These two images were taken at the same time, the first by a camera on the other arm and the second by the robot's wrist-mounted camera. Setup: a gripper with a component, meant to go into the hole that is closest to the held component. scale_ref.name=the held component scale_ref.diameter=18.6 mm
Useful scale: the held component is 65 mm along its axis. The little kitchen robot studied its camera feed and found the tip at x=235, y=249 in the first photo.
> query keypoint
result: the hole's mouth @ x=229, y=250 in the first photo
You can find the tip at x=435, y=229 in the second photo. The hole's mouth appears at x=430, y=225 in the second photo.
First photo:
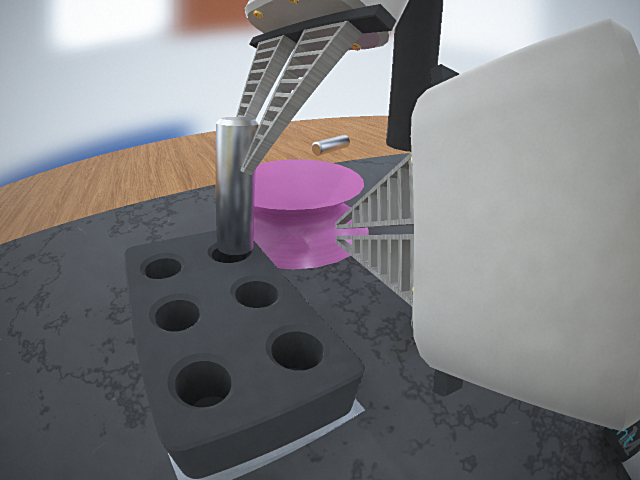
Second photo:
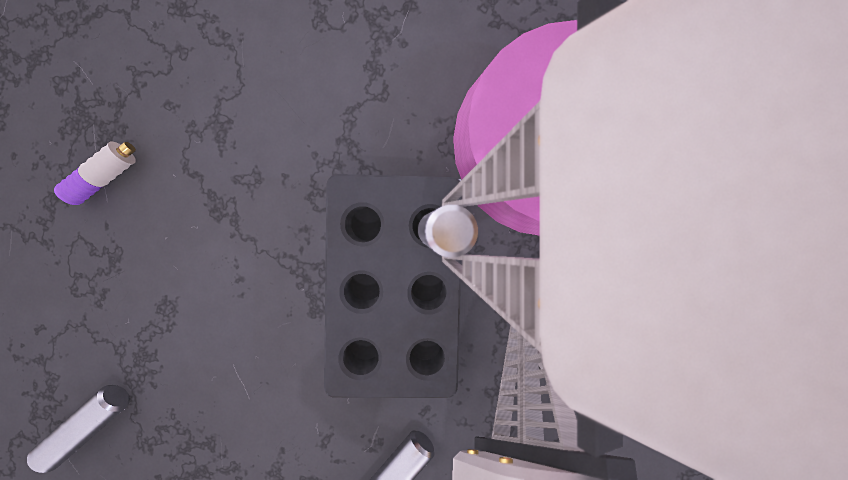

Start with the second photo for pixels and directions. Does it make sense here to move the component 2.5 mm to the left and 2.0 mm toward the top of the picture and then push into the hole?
Yes. It's already straight, so go ahead.
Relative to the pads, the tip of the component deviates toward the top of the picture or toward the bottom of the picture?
up
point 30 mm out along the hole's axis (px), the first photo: x=227, y=195
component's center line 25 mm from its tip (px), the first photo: x=235, y=202
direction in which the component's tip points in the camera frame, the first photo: [-0.11, 0.88, 0.46]
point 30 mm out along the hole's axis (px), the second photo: x=434, y=226
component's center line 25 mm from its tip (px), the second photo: x=440, y=230
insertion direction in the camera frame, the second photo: [-0.04, -0.04, 1.00]
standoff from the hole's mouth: 1.6 mm
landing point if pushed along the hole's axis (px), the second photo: x=435, y=229
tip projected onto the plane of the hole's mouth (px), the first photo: x=235, y=251
